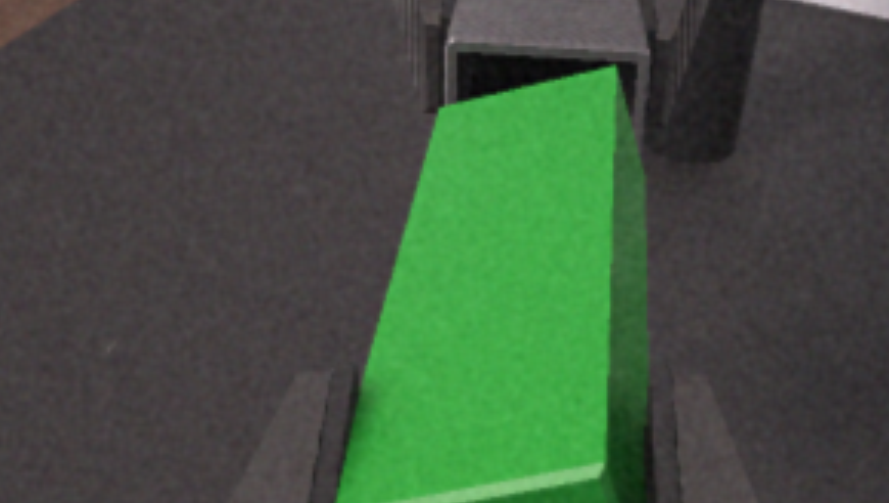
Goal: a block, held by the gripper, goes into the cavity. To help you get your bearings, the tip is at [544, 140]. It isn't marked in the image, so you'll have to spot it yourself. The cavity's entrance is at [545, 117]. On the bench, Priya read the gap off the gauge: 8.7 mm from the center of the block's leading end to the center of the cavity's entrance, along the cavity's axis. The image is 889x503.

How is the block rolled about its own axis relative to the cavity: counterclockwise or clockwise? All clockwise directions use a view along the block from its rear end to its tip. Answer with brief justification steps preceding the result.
Across its tip, its midline runs from [465, 159] to [625, 122]
Matched to the cavity, that would run from [461, 134] to [627, 146]
So it's rolled about 18° counterclockwise
Final answer: Counterclockwise

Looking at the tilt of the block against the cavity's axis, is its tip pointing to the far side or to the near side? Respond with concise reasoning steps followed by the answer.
If it were straight, the block would be seen about 21° from end-on
It's seen about 25° from end-on
Its rear end leans 25 - 21 = 4° to the far side, so its tip points to the near side
Final answer: Near side

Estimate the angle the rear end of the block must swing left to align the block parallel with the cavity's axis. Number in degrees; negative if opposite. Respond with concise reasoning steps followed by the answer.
Tip at [544, 140]
50 mm back along its center line: [517, 357]
If it were straight, that would be at [538, 327]
The difference has a component of 19.6 px left
At about 10.25 px/mm, that's 19.6 / 10.25 = 1.9 mm
Its rear end leans asin(1.9 / 50) = 2° that way, so its tip points right
Final answer: -2

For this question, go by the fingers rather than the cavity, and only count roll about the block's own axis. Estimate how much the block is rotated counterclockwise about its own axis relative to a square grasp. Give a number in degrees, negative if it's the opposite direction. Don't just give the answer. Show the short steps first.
Across its tip, its midline runs from [465, 159] to [625, 122]
Square in the fingers, that would run from [461, 138] to [627, 143]
So it's rolled about 16° counterclockwise
Final answer: +16

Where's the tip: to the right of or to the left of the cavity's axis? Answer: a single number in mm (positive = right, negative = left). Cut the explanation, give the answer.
0.0
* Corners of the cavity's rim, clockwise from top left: [457, 51], [638, 62], [628, 179], [455, 170]
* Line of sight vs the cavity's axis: 20 degrees
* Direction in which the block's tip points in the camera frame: [0.02, -0.59, 0.81]
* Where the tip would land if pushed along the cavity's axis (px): [545, 117]
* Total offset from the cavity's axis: 0.0 mm
